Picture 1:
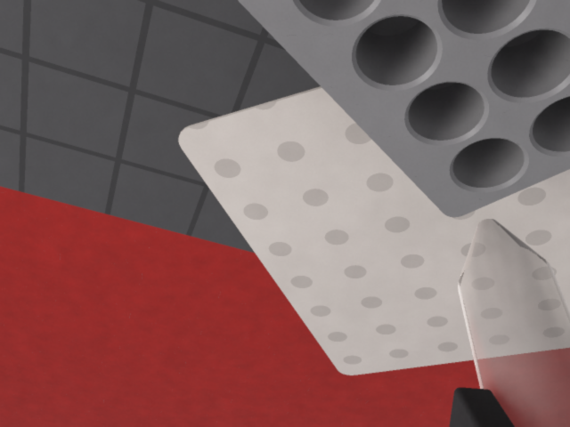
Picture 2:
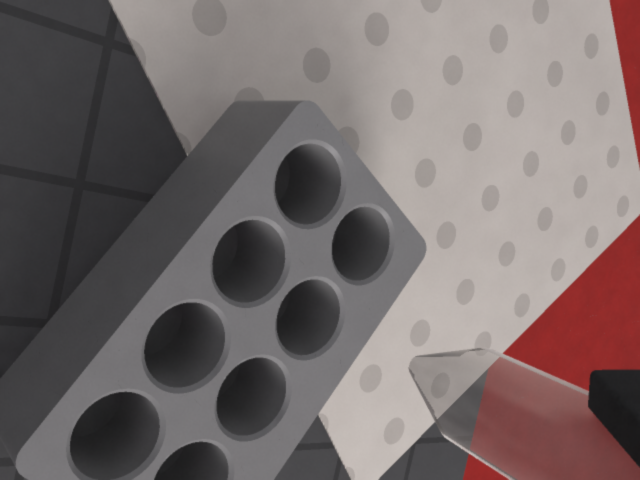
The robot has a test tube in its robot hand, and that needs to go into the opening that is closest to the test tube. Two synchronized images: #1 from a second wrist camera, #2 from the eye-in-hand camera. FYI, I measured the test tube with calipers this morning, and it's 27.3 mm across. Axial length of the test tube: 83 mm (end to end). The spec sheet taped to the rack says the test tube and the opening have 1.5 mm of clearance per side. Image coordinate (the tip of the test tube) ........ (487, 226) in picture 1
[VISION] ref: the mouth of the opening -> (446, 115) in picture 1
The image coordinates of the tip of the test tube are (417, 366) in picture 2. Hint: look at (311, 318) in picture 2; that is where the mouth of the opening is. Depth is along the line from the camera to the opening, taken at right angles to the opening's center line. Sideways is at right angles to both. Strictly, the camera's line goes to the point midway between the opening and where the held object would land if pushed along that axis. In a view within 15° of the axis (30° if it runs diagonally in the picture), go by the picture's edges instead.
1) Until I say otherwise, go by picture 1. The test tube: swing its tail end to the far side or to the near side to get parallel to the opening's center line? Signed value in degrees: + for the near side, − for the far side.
-6

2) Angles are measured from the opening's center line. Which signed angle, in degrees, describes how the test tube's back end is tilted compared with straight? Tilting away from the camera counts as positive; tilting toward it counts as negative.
-6°

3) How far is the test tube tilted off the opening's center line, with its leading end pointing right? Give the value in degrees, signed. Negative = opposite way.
-3
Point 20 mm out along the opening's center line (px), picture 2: (343, 332)
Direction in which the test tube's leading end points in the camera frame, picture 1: [0.05, -0.66, 0.75]
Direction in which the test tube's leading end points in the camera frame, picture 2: [-0.49, -0.16, 0.86]
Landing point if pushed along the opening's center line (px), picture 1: (460, 102)
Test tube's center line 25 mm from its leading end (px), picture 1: (505, 283)
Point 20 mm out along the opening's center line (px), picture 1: (452, 148)
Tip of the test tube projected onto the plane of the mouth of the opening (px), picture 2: (296, 312)

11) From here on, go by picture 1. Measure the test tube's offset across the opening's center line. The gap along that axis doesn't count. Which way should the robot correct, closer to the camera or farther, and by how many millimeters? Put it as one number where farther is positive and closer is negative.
+4.7 mm

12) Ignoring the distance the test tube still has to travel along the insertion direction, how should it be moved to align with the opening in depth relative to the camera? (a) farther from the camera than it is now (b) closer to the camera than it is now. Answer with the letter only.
a
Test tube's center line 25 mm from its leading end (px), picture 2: (474, 396)

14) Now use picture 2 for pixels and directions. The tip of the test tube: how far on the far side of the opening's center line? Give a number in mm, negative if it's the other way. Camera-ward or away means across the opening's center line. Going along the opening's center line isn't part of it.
-7.9

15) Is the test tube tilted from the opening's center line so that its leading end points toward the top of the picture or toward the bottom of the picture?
Up

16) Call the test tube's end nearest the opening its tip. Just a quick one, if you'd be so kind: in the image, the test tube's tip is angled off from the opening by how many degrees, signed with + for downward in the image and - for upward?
-3°
